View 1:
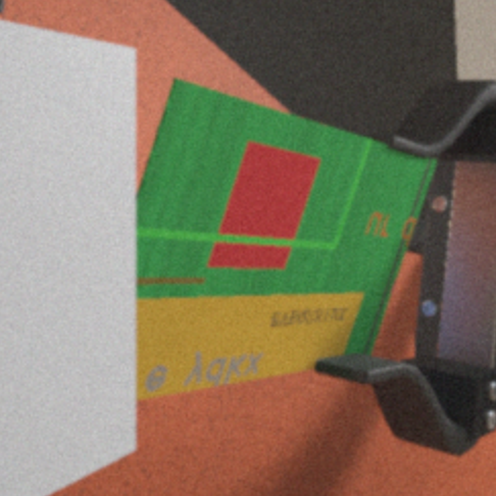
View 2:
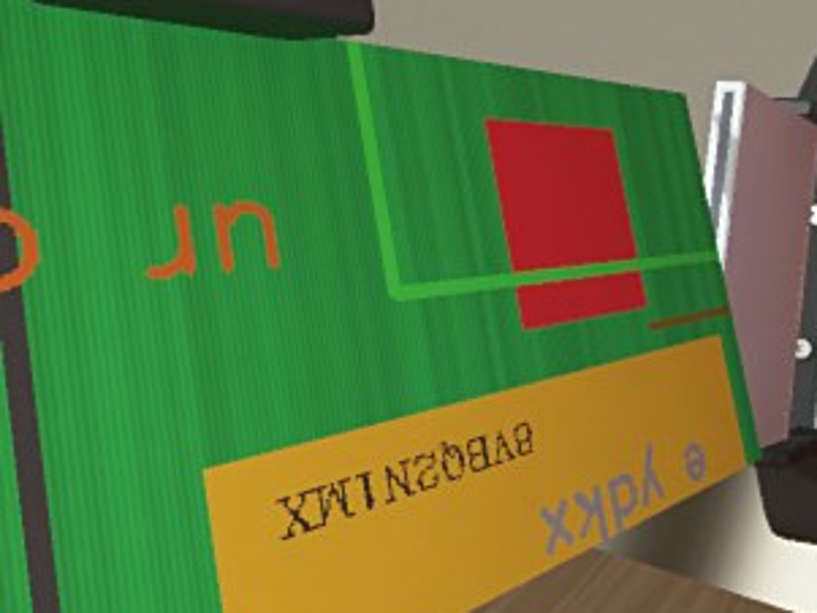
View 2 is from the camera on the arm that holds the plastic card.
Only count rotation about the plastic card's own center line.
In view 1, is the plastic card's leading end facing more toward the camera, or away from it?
Toward
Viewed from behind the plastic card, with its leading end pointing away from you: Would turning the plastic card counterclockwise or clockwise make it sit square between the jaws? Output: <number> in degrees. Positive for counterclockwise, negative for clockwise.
-15
